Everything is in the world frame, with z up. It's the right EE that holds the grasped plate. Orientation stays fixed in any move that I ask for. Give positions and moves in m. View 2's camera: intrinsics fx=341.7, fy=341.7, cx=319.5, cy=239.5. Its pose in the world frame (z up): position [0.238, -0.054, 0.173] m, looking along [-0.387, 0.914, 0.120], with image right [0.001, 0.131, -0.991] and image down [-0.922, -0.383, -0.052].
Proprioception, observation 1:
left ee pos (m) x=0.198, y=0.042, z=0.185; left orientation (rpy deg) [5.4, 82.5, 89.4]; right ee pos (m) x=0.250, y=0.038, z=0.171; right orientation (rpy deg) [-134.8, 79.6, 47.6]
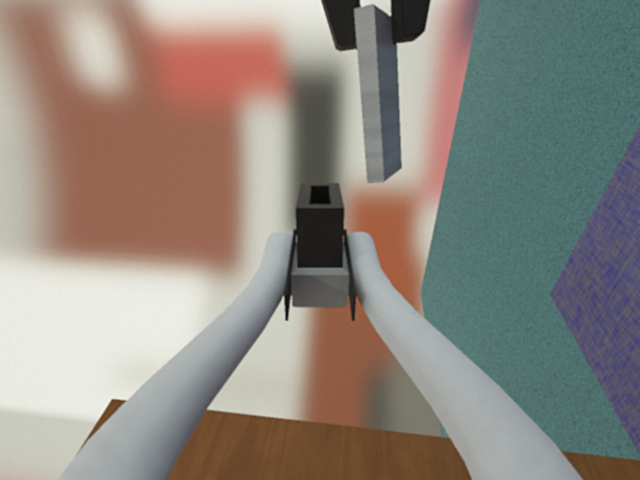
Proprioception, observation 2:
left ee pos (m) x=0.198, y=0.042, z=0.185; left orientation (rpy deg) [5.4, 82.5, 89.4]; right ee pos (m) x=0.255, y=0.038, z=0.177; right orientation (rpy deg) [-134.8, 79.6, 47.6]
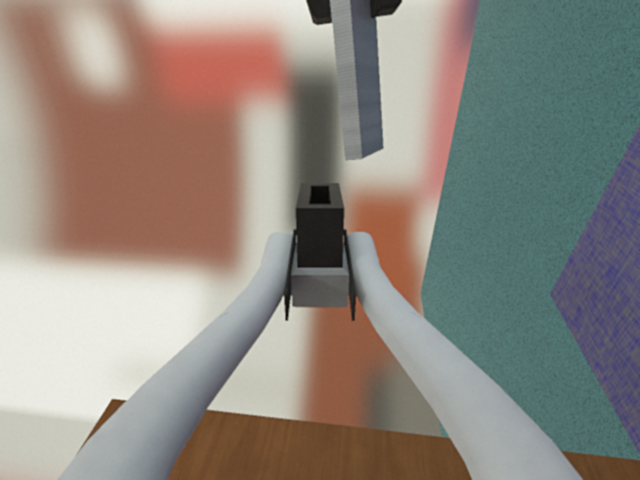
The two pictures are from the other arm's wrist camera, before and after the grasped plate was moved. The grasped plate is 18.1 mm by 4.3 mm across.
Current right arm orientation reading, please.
[-134.8, 79.6, 47.6]

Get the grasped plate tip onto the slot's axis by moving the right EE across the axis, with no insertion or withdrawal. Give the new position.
x=0.255, y=0.036, z=0.189
